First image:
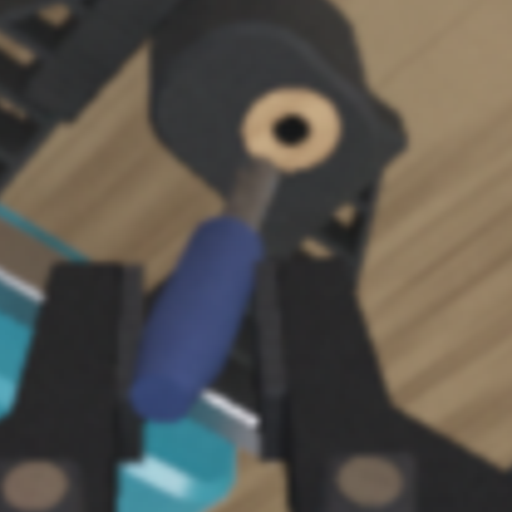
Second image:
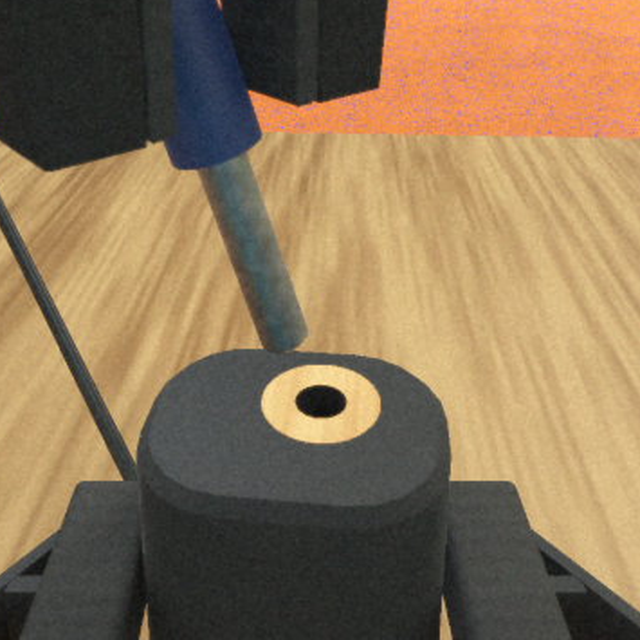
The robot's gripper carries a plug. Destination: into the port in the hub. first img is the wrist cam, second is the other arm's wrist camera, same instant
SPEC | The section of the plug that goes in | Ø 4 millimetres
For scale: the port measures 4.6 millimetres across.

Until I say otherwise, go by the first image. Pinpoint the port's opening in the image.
[291, 130]
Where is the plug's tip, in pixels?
[261, 169]
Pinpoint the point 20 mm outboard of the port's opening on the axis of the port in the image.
[306, 242]
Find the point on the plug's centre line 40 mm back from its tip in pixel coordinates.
[167, 383]
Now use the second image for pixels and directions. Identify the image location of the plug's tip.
[287, 342]
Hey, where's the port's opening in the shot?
[320, 401]
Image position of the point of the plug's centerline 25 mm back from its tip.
[186, 61]
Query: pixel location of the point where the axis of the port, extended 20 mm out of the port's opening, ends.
[322, 191]
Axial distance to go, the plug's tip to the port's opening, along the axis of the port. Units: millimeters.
7.6 mm
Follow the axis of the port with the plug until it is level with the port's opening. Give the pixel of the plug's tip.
[287, 420]
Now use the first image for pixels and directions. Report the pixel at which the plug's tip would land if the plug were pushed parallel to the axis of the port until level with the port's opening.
[257, 130]
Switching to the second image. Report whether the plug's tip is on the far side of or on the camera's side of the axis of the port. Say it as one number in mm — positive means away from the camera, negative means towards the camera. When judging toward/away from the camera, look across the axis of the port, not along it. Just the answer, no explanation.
-2.5
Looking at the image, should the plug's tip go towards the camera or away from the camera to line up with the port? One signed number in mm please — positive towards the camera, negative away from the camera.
-2.5
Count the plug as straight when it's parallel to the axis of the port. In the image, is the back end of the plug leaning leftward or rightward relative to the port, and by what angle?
Leftward, 16.8°
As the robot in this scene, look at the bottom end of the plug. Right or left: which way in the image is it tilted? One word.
right
